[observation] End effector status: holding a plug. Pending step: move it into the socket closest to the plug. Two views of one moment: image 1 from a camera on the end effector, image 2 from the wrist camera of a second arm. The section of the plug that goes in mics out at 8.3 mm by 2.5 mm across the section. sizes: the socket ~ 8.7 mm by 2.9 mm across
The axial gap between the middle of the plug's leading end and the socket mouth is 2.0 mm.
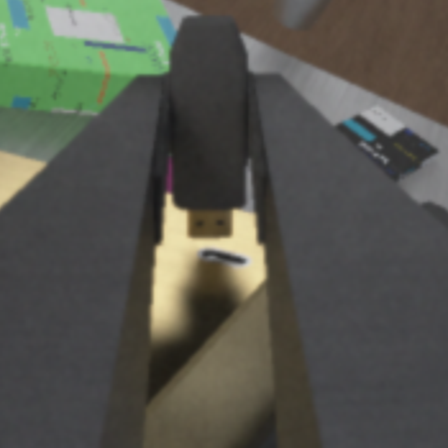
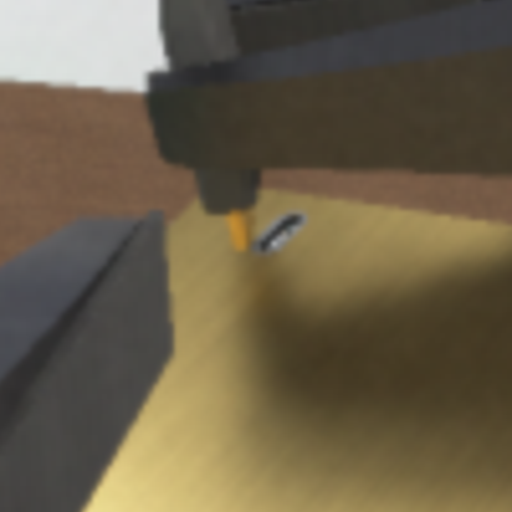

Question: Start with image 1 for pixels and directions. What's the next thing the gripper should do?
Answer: Roll the plug 28.1 deg clockwise, as seen from its rear end. Shift the plug 2 mm right and 4 mm to the near side. Then push it straight in.
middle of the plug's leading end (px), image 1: (210, 236)
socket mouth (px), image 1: (224, 257)
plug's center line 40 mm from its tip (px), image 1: (208, 23)
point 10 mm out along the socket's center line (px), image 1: (223, 207)
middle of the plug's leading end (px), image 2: (244, 234)
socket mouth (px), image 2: (279, 233)
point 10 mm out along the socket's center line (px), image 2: (265, 169)
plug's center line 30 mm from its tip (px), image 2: (198, 36)
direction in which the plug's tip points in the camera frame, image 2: [0.11, 0.88, 0.46]
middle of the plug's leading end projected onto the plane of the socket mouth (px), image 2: (247, 246)
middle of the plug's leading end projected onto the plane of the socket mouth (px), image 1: (210, 245)
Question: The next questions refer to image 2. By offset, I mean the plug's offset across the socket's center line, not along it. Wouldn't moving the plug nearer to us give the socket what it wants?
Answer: No
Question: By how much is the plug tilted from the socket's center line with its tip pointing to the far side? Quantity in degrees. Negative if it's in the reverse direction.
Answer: -0.2
